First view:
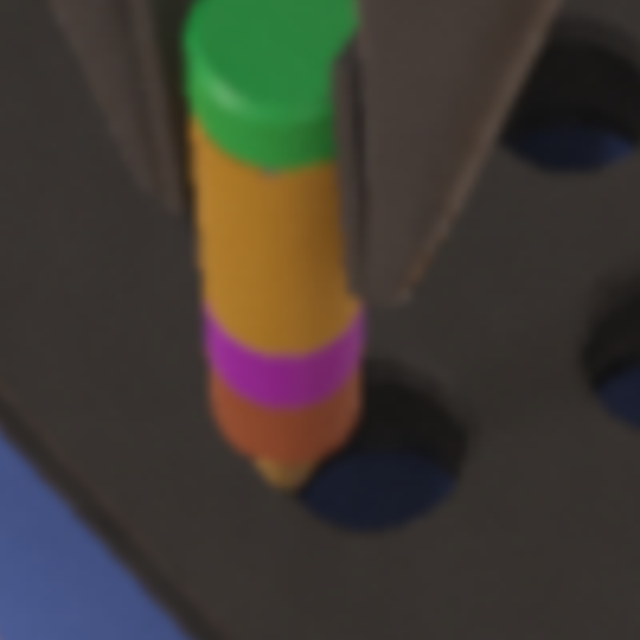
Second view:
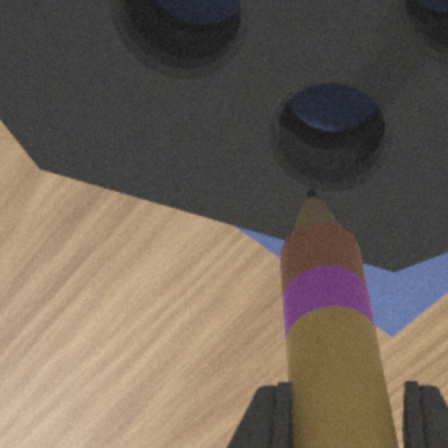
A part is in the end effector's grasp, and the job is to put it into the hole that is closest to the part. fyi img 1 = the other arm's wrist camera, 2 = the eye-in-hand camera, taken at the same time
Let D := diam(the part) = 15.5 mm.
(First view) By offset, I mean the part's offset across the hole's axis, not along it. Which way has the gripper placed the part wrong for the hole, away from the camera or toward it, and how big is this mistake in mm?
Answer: Toward the camera, 6.1 mm.
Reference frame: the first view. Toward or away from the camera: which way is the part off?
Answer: Toward the camera
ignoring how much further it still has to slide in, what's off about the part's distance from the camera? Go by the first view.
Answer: it's too close
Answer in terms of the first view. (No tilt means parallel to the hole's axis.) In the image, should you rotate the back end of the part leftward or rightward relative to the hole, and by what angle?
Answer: Leftward, 5°
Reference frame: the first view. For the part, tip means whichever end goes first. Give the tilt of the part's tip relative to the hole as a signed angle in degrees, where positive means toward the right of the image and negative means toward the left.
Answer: -5°
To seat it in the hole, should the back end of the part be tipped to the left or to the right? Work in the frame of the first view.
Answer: left
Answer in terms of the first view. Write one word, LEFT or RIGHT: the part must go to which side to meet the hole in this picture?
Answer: RIGHT
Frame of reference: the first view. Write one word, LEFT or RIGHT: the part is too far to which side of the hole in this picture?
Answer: LEFT
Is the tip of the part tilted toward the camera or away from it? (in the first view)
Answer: away
